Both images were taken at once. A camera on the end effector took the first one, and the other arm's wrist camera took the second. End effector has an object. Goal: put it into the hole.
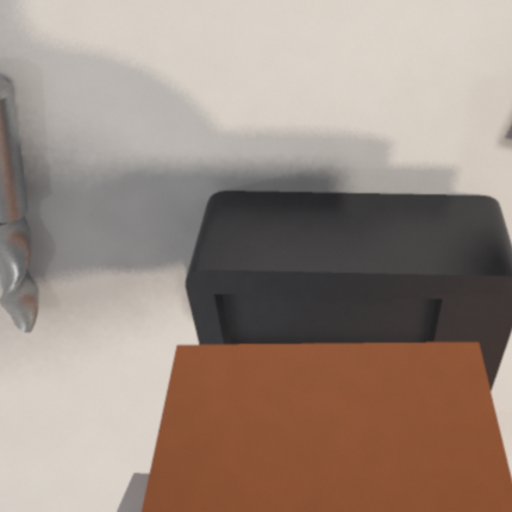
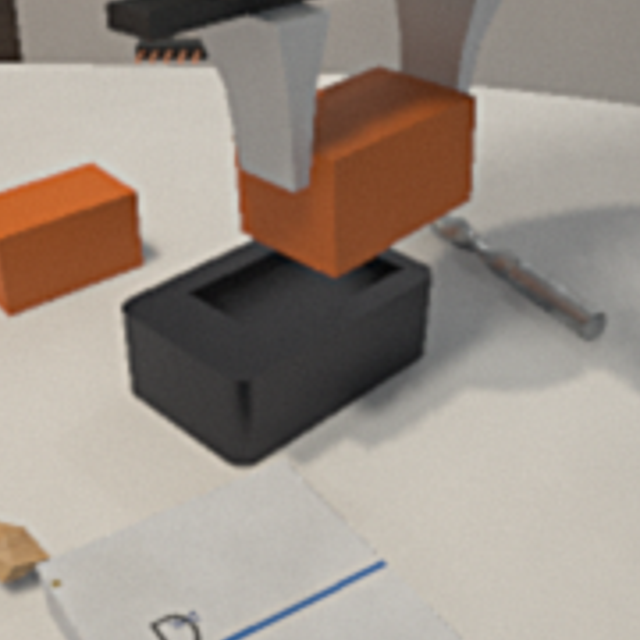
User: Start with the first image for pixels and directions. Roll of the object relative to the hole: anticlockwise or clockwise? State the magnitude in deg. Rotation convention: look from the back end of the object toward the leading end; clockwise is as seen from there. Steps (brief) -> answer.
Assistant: Across its leading end, its midline runs from (191, 394) to (463, 391)
Matched to the hole, that would run from (191, 394) to (463, 391)
So it's rolled about 0°
=> 0°
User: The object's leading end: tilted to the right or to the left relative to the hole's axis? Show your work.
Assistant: Leading end at (327, 392)
20 mm back along its center line: (329, 497)
If it were straight, that would be at (324, 496)
The difference has a component of 4.8 px to the right
At about 5.86 px/mm, that's 4.8 / 5.86 = 0.8 mm
Its back end leans asin(0.8 / 20) = 2° that way, so its leading end points to the left
=> left
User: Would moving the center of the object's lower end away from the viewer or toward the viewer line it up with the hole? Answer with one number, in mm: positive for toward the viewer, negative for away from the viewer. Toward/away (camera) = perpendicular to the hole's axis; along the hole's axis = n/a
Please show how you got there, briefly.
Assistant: The first image: leading end at (327, 392), hole at (327, 339)
The second image: leading end at (359, 215), hole at (298, 279)
Let g be the gap along the axis, d the offset away from the first image's camera, and s the offset to the right in the first image
s ≈ 0.4 mm
In the first image it looks 10.1 mm out along the axis: 0.8 g + 0.6 d = 10.1
In the second image it looks 15.6 mm across the axis (right is positive): -0.7 d - 0.71 s = 15.6
Solving: g = 29.6 mm, d = -22.7 mm
=> -22.7
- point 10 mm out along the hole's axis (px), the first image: (326, 372)
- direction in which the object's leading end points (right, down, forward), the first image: [-0.01, -0.68, 0.73]
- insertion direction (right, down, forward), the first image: [0.03, -0.67, 0.74]
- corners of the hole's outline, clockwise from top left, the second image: (187, 293), (321, 228), (404, 268), (270, 342)
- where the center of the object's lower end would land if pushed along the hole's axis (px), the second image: (355, 311)
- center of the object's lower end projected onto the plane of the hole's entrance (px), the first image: (331, 280)
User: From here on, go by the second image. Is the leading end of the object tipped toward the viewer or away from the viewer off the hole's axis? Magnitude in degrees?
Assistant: away, 1°
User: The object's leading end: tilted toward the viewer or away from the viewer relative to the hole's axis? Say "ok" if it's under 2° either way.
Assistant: ok
